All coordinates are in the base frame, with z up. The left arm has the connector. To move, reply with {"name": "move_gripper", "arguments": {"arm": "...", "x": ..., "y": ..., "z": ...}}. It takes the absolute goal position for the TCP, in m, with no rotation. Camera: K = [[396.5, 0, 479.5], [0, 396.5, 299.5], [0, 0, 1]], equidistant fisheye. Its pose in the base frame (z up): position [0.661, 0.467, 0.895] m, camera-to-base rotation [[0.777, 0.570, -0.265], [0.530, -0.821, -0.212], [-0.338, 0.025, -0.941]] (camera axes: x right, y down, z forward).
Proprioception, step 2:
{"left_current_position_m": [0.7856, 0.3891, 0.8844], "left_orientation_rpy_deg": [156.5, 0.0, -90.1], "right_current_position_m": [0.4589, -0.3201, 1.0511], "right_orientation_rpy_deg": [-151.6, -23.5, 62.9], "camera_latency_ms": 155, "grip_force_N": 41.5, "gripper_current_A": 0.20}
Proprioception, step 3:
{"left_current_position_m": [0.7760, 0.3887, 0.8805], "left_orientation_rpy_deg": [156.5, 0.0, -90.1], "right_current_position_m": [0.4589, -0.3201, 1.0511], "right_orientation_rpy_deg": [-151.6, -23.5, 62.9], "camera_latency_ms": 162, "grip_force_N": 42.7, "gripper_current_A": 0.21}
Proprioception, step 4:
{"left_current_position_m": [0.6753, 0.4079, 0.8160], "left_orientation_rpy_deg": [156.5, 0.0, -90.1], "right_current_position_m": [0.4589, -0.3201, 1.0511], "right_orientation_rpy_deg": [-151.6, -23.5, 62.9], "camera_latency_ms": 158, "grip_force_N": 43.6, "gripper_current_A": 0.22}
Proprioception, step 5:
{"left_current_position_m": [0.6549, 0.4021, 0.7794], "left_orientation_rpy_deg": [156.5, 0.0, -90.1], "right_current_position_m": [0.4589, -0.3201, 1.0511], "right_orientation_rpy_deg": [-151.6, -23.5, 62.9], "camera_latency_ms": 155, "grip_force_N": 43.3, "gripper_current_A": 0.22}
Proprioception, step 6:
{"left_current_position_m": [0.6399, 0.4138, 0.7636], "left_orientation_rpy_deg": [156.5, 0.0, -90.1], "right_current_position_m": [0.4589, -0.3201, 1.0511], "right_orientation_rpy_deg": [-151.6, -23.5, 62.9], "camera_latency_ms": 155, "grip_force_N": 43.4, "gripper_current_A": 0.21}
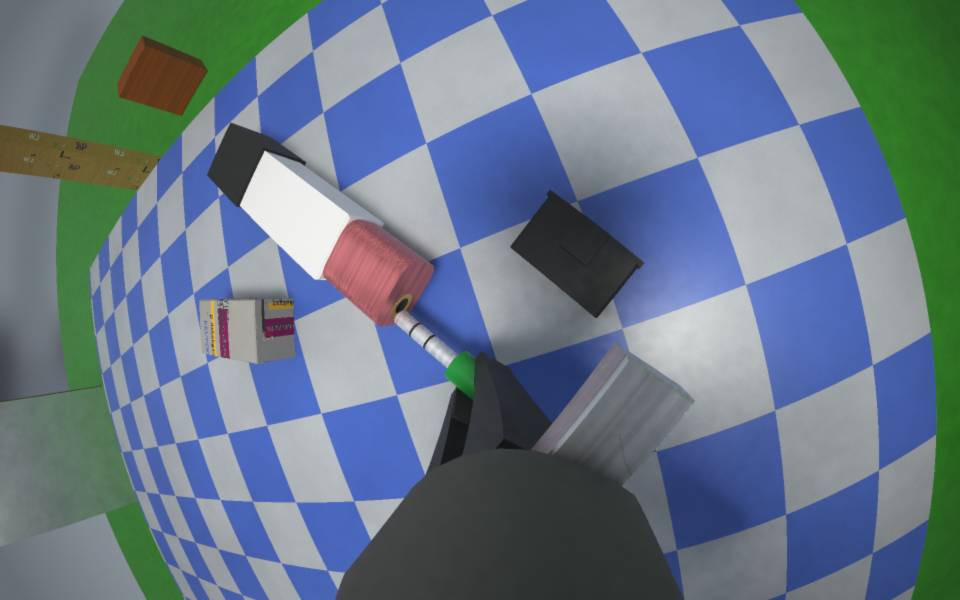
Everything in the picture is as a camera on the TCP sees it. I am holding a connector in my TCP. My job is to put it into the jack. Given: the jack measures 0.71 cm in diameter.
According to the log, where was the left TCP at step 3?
[0.7760, 0.3887, 0.8805]

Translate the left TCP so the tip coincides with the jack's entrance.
{"name": "move_gripper", "arguments": {"arm": "left", "x": 0.6389, "y": 0.4176, "z": 0.7633}}
